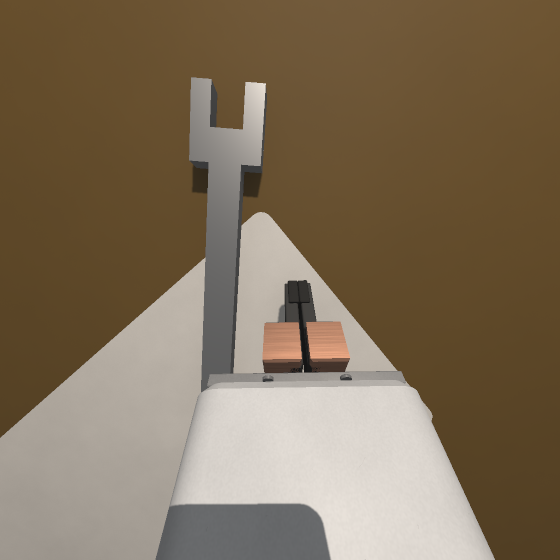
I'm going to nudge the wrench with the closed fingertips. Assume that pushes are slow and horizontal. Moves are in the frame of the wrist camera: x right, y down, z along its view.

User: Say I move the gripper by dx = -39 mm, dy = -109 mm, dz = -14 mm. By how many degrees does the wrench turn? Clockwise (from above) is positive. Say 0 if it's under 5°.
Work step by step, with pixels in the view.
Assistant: The push goes from (296, 293) to (236, 120).
In the view, it goes mostly up.
The center of mass is at (222, 264).
The push's line passes right of the center of mass.
Pushing up, right of the center of mass, turns it counterclockwise.
Answer: -9
